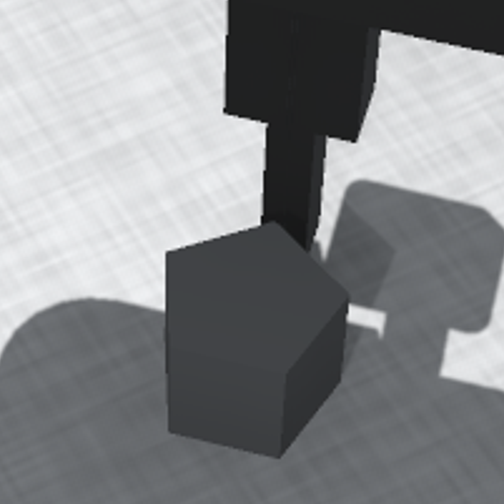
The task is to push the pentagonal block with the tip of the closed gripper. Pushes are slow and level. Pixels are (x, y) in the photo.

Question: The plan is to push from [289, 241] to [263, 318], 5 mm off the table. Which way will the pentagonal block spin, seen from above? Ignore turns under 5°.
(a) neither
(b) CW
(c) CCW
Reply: a
